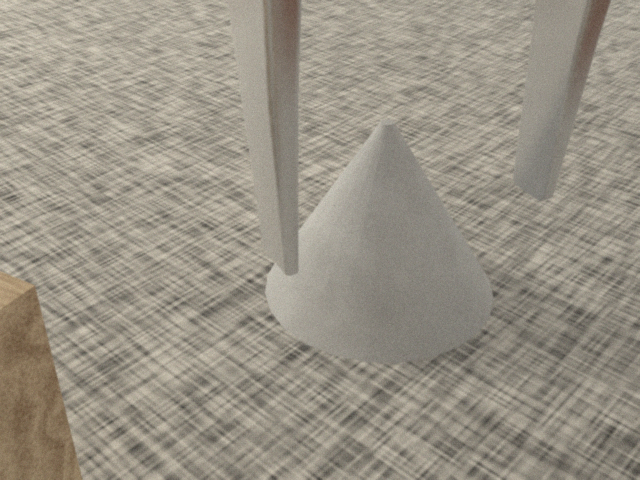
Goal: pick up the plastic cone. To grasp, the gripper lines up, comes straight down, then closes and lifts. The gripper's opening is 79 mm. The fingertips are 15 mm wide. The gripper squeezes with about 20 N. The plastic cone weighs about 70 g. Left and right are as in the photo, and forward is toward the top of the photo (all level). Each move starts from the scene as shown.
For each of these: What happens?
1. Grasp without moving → It slips out of the fingers as they lift.
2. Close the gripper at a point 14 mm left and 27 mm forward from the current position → It slips out of the fingers as they lift.
